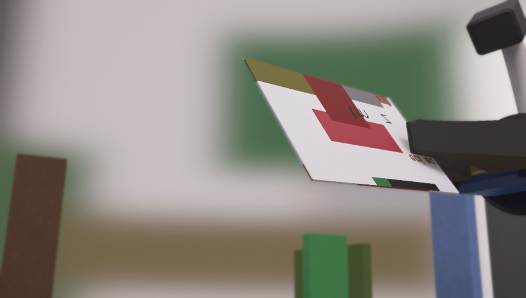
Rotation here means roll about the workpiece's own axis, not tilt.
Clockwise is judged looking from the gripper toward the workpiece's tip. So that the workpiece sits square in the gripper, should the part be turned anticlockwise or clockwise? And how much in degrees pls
Anticlockwise, 28°
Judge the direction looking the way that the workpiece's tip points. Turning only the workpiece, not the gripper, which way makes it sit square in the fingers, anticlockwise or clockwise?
Anticlockwise
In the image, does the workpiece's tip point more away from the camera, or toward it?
Toward
